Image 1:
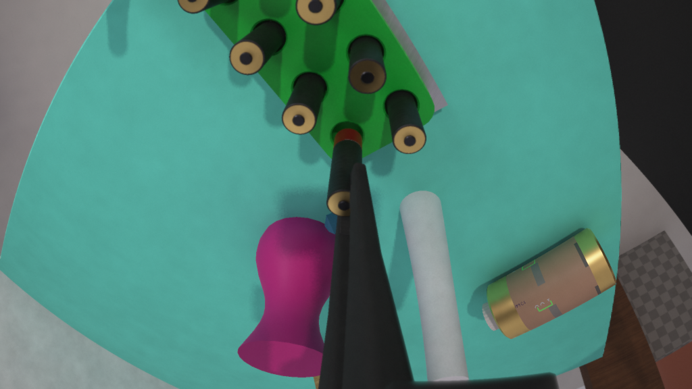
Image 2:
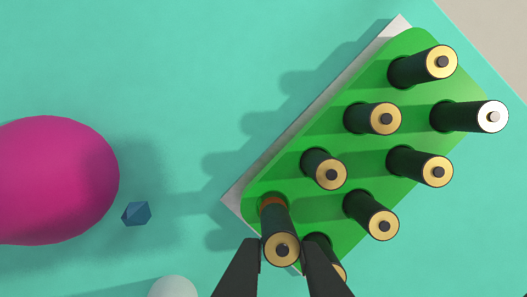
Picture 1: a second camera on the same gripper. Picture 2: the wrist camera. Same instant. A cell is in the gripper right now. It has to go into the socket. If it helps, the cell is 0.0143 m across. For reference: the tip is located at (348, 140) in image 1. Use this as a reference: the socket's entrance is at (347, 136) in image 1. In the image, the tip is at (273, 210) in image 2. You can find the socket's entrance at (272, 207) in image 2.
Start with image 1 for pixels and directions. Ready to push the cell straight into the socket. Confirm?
Yes. It's lined up and straight, so guide it straight in.
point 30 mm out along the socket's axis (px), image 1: (345, 169)
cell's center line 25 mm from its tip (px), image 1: (346, 168)
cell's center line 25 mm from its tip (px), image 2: (276, 226)
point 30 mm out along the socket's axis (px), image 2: (277, 226)
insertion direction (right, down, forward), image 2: [-0.03, -0.10, 0.99]
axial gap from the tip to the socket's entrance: 3.6 mm
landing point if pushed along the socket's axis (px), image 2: (272, 208)
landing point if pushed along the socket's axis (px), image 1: (348, 136)
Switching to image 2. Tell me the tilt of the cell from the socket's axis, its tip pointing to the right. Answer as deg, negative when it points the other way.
0
